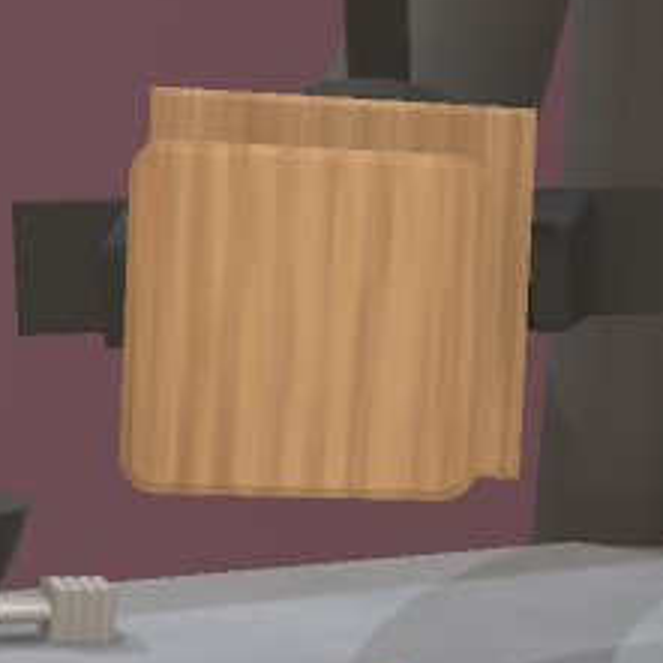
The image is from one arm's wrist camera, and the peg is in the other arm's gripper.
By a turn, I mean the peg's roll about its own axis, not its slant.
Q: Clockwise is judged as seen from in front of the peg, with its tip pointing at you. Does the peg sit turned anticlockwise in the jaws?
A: No
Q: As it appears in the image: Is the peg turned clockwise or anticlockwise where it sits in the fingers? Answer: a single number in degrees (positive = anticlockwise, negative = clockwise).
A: -4
